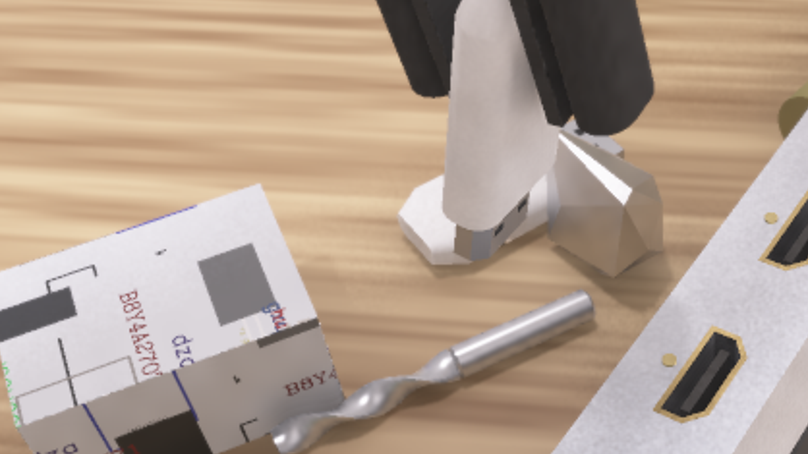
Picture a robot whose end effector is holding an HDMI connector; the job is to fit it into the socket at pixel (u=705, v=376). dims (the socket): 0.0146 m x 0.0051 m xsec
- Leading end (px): (494, 232)
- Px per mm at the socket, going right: 7.7
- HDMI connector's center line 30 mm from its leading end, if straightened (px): (465, 60)
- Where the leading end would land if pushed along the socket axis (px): (497, 251)
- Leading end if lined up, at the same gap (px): (705, 357)
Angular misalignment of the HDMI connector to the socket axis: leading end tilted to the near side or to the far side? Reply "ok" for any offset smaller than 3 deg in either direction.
ok
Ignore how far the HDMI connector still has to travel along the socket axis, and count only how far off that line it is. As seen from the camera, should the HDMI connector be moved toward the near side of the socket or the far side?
near
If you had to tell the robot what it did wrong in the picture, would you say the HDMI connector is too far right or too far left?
I'd say it's too far left.
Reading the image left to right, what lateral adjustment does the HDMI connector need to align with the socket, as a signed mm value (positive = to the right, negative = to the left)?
+26 mm
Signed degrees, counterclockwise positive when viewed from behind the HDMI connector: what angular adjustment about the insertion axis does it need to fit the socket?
-2.0
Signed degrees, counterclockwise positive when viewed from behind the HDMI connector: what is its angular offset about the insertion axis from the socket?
+2.0
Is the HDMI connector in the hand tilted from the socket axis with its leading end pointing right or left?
Left
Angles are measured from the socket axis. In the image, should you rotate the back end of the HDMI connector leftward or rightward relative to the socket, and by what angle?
Leftward, 11.5°
